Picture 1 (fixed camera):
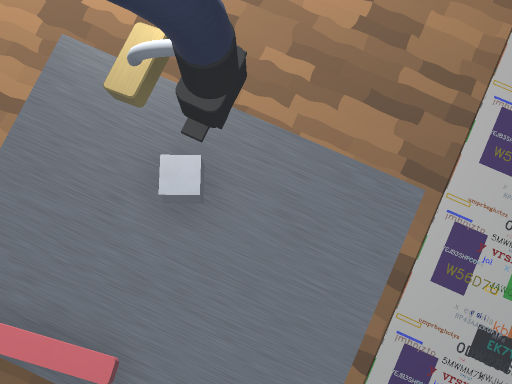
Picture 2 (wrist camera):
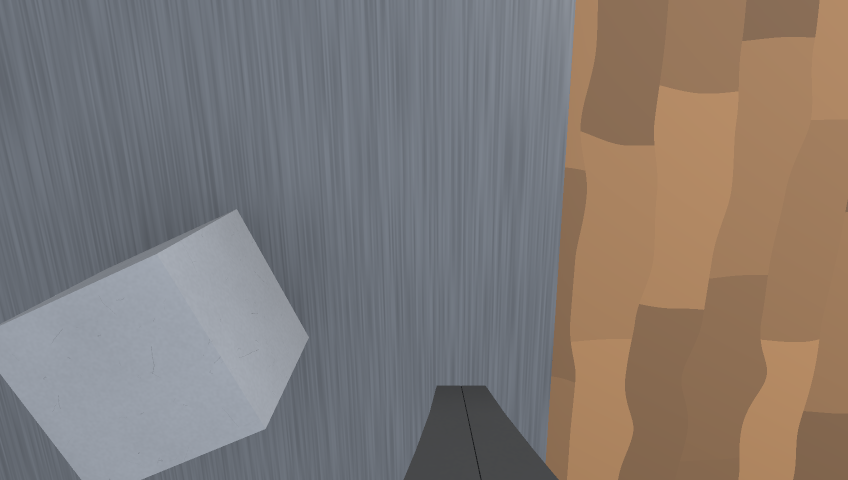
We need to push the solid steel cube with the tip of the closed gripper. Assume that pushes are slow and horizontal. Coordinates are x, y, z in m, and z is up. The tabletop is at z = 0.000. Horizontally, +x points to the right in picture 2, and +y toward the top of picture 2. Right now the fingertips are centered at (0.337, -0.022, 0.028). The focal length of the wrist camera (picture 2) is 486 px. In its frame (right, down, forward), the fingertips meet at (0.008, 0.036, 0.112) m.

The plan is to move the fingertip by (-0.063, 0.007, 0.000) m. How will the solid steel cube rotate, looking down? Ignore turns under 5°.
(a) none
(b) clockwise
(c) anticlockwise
b
